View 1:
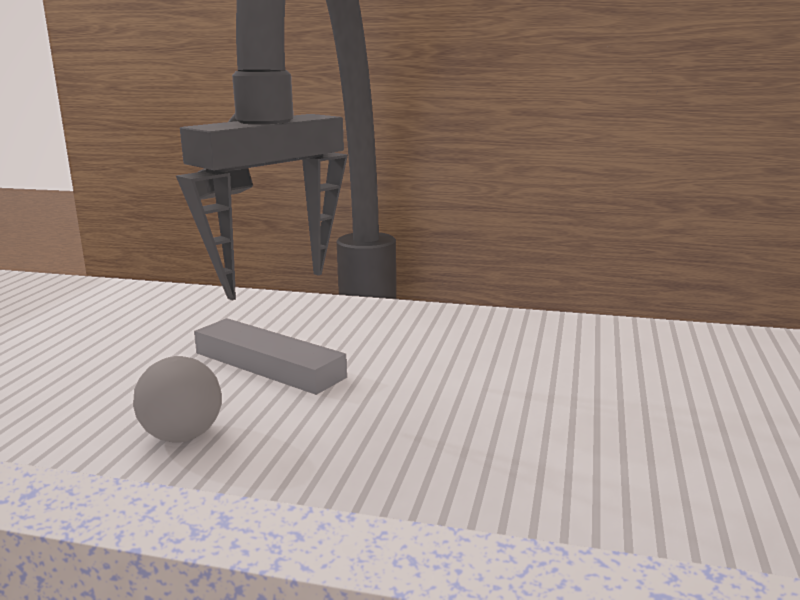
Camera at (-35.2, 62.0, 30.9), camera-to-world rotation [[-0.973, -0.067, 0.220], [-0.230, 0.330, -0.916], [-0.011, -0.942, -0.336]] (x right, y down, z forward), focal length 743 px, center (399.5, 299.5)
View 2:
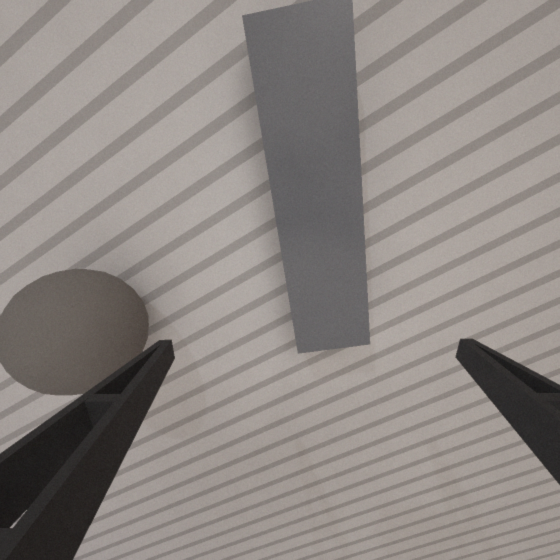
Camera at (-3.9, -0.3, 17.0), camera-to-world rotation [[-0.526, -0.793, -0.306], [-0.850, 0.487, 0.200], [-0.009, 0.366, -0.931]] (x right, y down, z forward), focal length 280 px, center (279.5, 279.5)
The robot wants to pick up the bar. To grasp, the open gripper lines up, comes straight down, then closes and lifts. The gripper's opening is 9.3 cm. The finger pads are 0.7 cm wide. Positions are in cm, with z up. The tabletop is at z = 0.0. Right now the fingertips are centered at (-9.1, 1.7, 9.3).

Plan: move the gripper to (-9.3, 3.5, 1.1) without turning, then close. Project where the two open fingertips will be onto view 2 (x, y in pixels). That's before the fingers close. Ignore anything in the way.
(200, 284) and (351, 283)

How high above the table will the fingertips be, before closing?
1.1 cm

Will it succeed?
No
